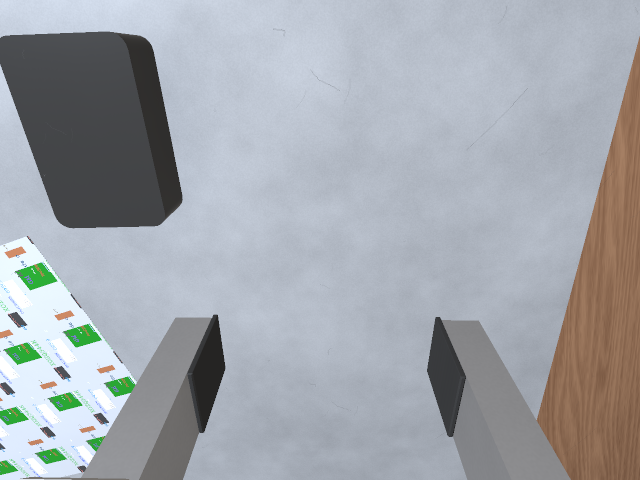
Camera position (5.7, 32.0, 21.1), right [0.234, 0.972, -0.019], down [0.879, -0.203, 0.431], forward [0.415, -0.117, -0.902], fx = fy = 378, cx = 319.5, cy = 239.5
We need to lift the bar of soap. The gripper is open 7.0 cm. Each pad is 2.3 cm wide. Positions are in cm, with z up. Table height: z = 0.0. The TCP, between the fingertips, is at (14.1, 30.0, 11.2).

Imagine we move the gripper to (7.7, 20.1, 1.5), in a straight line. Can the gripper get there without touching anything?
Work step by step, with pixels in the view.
Path of the gripper's tip: (325, 343) to (116, 157)
Height above the table: 11.2 cm to 1.5 cm
After 13.4 cm, a finger hits the bar of soap at (56, 149).
Answer: No.
